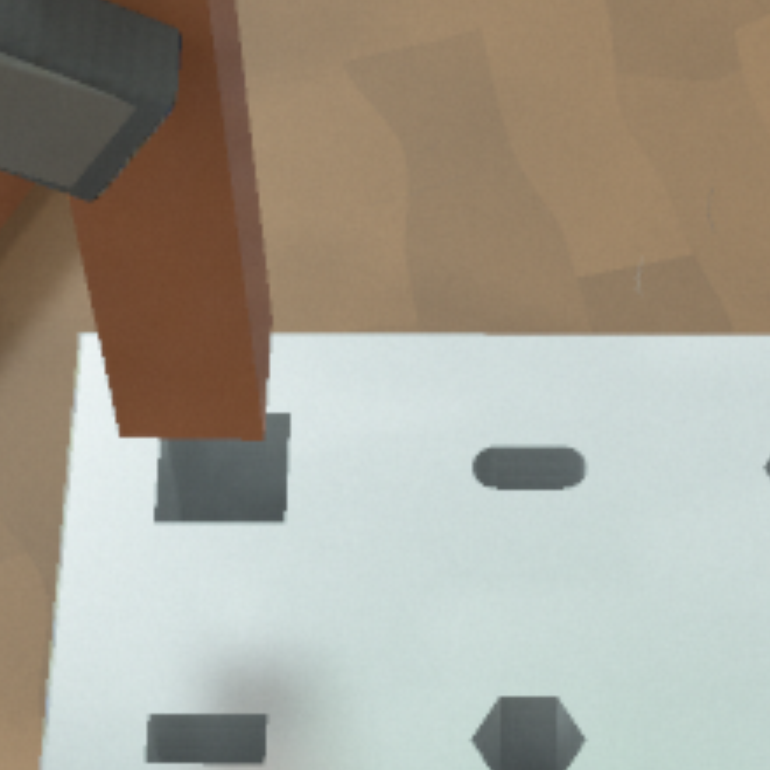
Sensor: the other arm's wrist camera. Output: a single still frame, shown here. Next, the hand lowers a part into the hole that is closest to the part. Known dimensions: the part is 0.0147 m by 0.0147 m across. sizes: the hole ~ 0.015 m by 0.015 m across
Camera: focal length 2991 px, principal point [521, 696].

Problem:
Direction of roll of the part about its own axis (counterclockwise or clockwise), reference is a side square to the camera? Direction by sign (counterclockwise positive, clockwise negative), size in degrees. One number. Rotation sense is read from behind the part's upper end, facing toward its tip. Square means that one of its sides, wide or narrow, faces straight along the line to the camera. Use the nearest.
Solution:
-11.5

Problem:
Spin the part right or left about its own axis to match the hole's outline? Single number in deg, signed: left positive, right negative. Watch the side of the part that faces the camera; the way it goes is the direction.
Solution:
-0.8

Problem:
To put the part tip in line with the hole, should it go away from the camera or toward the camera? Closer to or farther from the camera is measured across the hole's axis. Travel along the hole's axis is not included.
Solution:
away

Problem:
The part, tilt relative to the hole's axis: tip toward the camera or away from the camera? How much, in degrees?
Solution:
1.7° away

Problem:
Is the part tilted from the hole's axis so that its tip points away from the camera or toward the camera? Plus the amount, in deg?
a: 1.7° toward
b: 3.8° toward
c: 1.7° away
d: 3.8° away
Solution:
c
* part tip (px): [196, 377]
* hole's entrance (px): [222, 466]
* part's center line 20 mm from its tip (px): [178, 264]
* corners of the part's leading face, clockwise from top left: [130, 315], [272, 318], [264, 440], [119, 437]
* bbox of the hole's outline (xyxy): [153, 412, 290, 522]
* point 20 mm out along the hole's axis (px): [206, 367]
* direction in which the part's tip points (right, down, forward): [-0.01, 0.45, 0.89]
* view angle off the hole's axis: 33.1°
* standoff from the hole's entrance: 35.4 mm
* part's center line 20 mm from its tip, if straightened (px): [176, 260]
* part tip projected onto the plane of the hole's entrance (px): [227, 555]
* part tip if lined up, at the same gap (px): [192, 283]
